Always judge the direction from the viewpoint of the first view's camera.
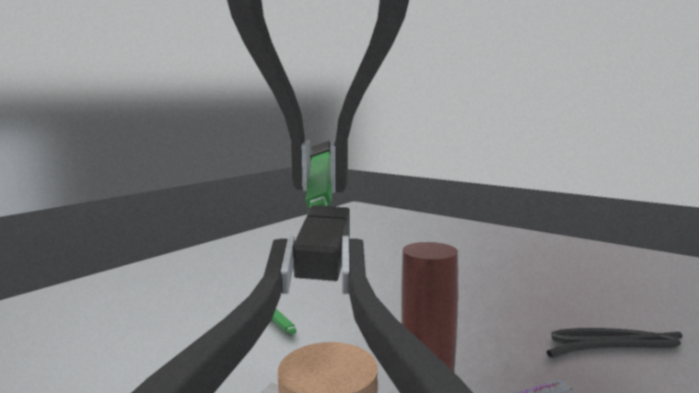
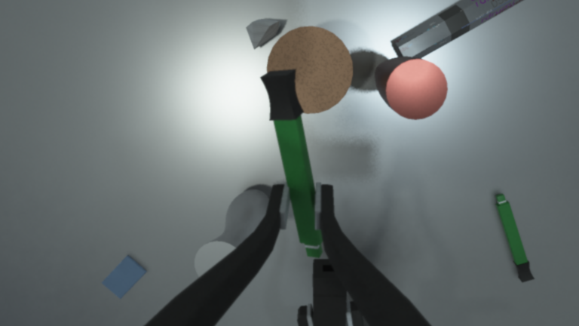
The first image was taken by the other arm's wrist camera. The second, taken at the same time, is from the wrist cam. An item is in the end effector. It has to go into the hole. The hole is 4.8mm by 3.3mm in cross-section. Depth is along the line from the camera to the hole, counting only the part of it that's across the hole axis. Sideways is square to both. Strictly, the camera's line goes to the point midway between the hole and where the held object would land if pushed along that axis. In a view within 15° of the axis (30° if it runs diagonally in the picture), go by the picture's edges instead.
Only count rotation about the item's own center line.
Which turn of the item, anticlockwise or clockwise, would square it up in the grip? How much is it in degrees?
20 degrees clockwise
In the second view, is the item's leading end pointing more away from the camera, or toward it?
Away
